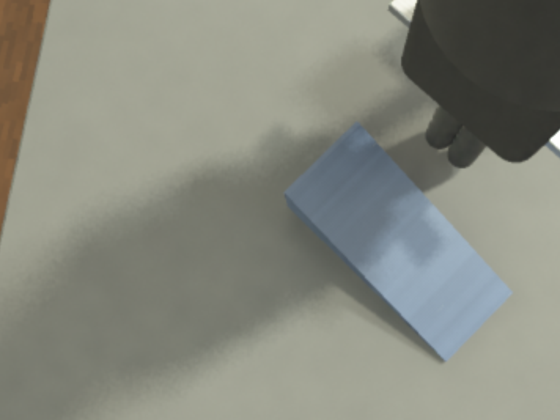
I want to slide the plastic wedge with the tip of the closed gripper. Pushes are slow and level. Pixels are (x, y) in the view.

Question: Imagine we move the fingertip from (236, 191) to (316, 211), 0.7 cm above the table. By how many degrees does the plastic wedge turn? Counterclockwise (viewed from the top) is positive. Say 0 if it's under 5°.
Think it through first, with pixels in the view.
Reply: In the view, it goes mostly right.
The center of mass is at (378, 224).
The push's line passes through the center of mass.
Pushing right, through the center of mass, slides it with almost no turn.
Answer: 0
